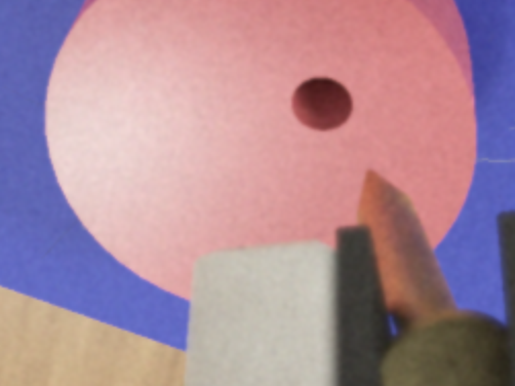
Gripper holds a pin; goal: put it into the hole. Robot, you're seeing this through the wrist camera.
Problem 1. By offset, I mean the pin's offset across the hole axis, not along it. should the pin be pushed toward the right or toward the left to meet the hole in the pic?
toward the left
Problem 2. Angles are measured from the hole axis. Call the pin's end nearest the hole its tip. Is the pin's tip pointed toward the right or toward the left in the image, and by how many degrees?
Toward the left, 11.6°
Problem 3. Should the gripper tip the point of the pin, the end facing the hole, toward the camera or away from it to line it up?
Toward the camera
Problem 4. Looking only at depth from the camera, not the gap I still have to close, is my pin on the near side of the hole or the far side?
It's on the near side.
